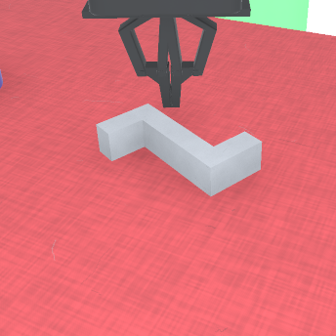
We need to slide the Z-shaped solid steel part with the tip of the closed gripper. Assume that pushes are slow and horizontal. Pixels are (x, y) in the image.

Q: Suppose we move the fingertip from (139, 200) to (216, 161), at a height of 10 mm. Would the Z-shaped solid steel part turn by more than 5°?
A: Yes.
